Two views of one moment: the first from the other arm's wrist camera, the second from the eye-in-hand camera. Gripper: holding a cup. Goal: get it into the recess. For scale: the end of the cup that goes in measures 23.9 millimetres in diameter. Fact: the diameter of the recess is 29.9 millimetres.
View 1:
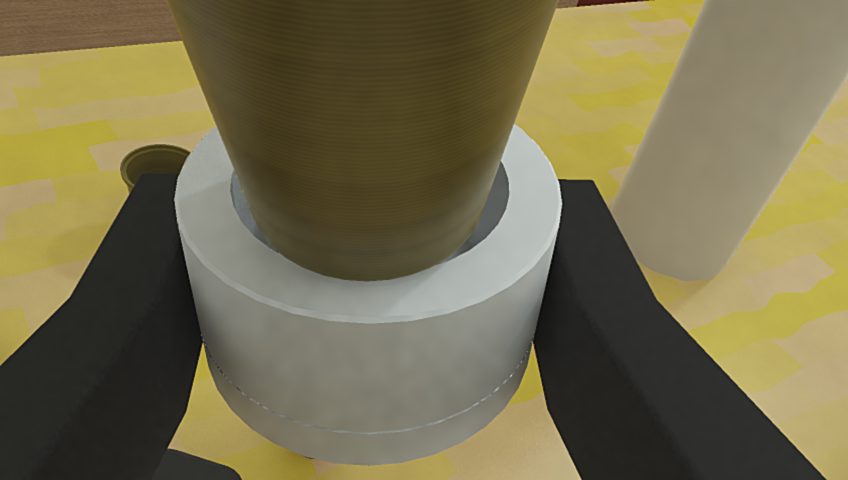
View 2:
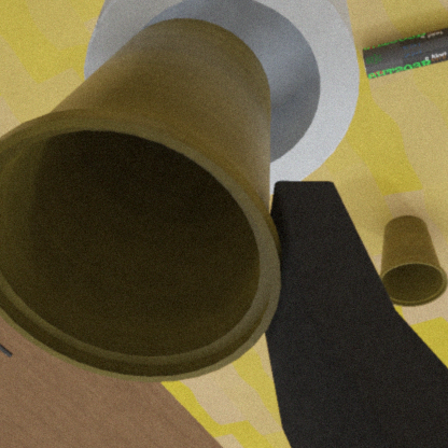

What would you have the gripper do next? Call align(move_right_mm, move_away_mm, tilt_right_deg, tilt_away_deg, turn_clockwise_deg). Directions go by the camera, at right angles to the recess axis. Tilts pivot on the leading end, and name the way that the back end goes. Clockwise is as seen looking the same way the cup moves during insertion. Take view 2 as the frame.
align(4.3, -0.1, 8, 0, 0)
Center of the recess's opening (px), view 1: [371, 177]
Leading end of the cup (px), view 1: [367, 187]
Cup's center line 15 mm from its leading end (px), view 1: [366, 69]
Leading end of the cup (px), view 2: [190, 95]
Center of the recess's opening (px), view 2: [219, 91]
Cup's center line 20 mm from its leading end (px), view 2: [158, 166]
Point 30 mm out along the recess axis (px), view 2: [209, 209]
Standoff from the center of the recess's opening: 2.0 mm
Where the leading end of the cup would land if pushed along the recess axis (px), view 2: [191, 88]
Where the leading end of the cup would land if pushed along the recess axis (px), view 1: [367, 202]
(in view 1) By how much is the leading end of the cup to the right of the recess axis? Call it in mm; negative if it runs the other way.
-0.4
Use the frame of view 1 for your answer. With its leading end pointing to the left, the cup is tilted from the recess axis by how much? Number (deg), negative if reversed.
-1
